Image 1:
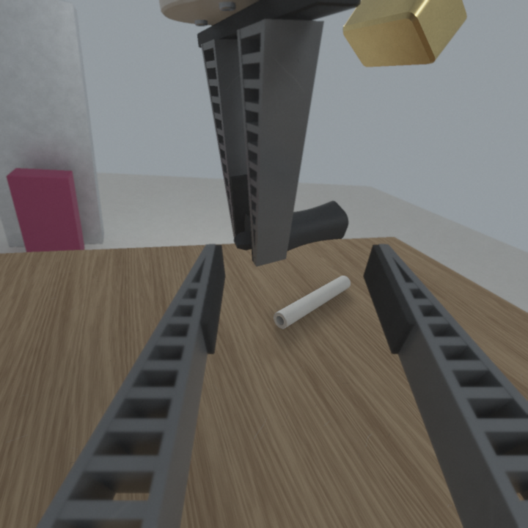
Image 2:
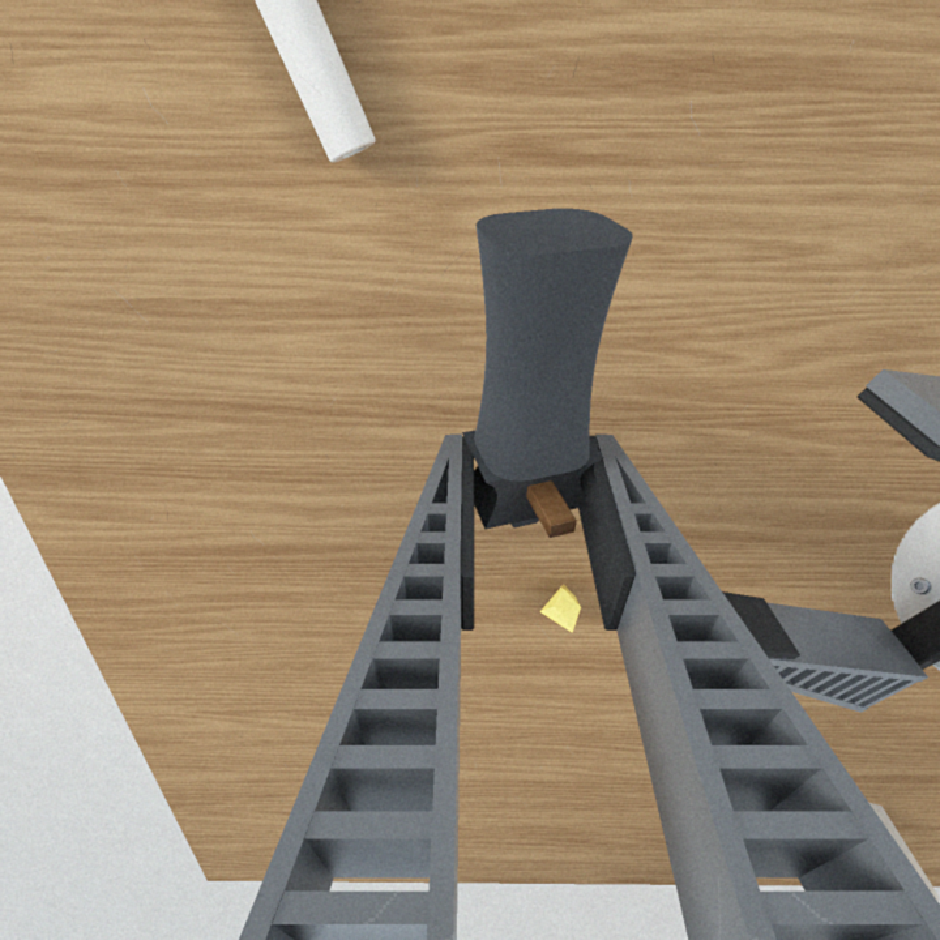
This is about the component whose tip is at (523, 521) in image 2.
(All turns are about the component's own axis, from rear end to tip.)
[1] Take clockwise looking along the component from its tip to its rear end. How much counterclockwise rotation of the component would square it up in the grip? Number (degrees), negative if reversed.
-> 17
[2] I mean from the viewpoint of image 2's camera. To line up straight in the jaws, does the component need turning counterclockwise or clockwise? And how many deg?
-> 17° clockwise
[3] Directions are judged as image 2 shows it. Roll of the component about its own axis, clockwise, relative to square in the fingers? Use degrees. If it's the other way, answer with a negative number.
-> -17
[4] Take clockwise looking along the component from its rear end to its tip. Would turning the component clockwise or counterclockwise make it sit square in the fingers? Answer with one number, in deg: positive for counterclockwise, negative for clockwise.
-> -17
